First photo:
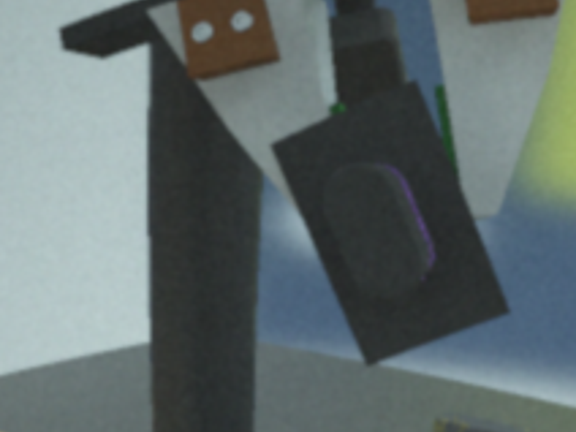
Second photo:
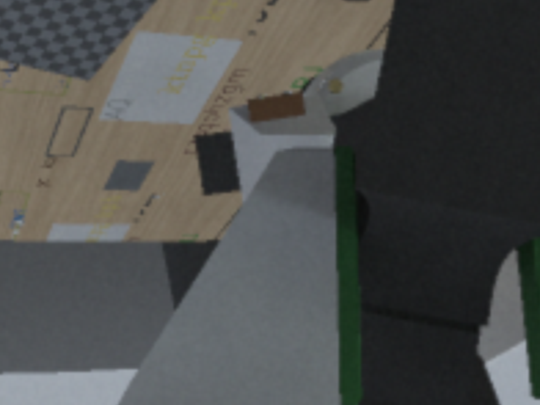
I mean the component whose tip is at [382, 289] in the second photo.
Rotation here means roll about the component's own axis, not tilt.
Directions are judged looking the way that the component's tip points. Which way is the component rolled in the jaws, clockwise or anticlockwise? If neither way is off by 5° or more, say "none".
Clockwise

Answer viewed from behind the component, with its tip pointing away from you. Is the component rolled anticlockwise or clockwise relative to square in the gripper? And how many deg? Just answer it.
Clockwise, 13°

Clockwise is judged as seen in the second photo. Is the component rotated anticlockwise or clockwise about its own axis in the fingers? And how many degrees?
Clockwise, 13°

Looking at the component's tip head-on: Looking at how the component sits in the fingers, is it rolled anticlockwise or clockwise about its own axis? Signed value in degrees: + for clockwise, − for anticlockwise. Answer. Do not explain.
-13
